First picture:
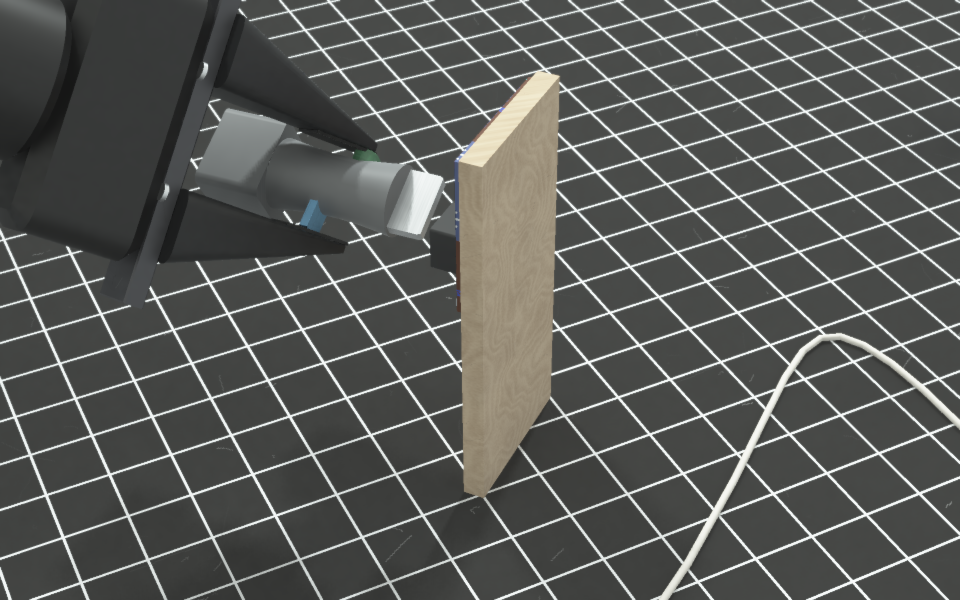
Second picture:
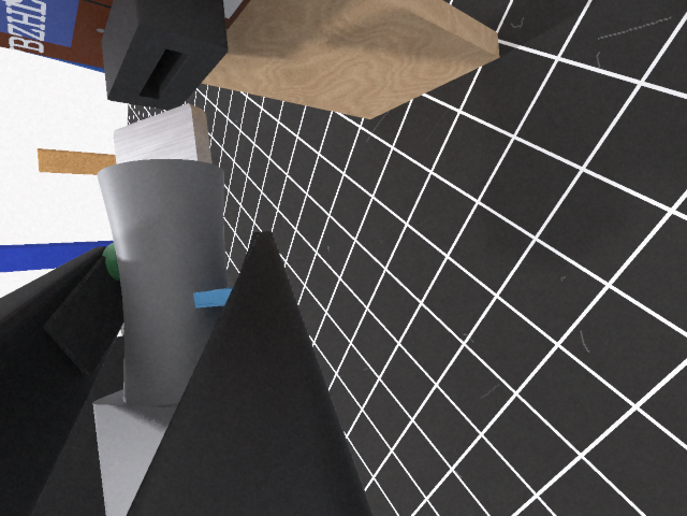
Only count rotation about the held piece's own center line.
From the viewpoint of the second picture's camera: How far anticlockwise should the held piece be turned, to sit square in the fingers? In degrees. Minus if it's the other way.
-19
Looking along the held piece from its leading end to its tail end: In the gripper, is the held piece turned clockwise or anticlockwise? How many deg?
19° clockwise
